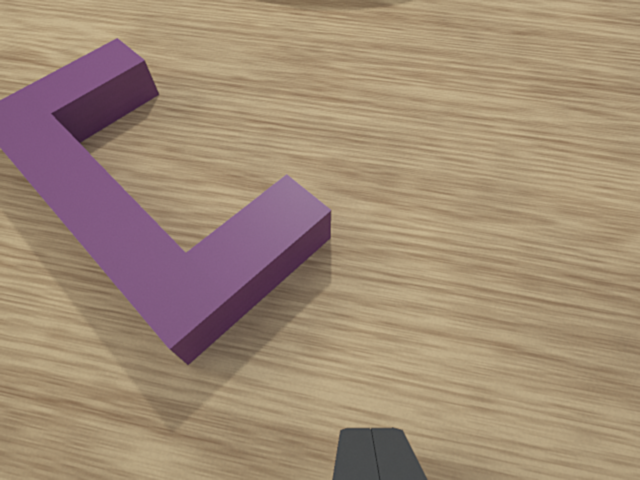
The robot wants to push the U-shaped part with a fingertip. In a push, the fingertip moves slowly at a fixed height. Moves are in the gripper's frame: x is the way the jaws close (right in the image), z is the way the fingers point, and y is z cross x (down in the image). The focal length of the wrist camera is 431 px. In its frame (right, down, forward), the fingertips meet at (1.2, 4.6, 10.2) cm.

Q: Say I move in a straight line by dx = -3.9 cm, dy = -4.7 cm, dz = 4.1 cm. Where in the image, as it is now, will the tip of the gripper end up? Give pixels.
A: (232, 215)

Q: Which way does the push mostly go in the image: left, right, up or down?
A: up

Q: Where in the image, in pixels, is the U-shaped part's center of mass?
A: (127, 188)

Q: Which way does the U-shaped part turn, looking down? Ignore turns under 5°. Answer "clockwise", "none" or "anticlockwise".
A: anticlockwise
